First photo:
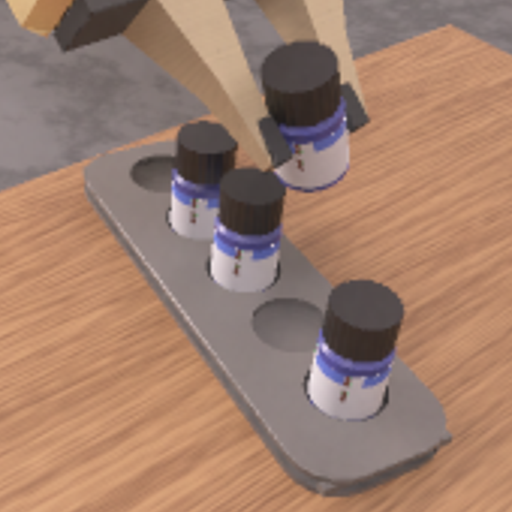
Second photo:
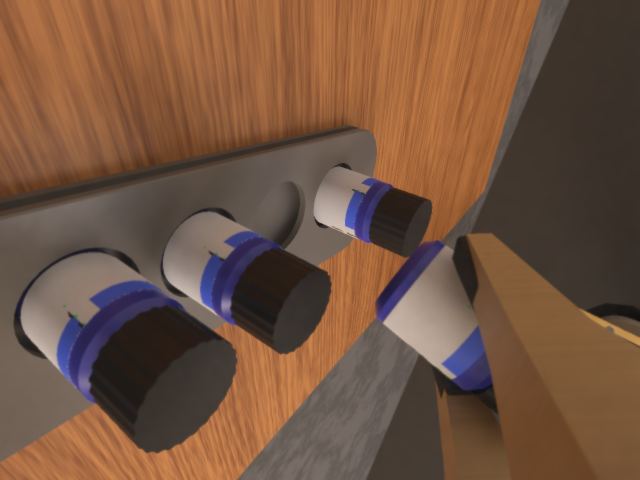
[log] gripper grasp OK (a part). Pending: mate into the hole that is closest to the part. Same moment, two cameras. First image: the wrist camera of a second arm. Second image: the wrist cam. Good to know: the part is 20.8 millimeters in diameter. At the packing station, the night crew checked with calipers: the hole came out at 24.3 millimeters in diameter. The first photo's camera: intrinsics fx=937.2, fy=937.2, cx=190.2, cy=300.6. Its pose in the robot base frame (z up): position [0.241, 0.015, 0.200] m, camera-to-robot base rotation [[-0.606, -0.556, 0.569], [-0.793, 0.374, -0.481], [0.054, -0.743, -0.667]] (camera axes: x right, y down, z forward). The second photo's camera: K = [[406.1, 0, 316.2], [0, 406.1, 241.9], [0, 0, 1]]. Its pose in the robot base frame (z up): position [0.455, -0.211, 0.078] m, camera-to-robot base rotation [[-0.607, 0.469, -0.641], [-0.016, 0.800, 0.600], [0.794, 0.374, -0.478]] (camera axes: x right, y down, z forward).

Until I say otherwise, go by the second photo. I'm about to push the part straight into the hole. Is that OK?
Not yet. Tilt the part's tail end 13 degrees up in the image and 13 degrees towards the camera, pivoting on its leading end. Move the part 17 mm away from the camera. Then push it straight in.

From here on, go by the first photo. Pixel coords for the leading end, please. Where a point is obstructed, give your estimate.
[313, 169]

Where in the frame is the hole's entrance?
[291, 324]

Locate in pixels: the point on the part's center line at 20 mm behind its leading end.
[305, 117]

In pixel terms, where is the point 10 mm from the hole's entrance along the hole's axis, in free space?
[295, 299]

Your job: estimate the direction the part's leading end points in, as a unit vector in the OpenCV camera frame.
[0.20, 0.58, 0.79]

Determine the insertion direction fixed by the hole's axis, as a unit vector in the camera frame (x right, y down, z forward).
[-0.05, 0.74, 0.67]

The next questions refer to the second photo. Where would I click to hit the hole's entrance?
[280, 219]

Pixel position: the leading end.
[399, 273]

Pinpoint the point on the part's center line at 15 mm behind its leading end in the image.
[458, 319]

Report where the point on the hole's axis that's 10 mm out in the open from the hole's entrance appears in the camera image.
[306, 231]

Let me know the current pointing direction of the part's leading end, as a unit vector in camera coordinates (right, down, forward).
[-0.75, -0.61, 0.26]

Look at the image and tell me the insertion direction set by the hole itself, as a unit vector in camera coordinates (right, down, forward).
[-0.79, -0.37, 0.48]

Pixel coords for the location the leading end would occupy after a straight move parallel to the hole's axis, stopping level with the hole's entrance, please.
[248, 203]

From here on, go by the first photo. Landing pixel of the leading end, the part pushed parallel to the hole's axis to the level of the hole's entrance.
[292, 288]

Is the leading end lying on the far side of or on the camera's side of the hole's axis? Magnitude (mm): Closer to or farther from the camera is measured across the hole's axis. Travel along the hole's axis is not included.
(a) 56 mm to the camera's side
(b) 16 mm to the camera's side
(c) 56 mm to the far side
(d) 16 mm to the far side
d

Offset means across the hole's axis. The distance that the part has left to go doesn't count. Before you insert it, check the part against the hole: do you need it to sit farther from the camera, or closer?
Closer
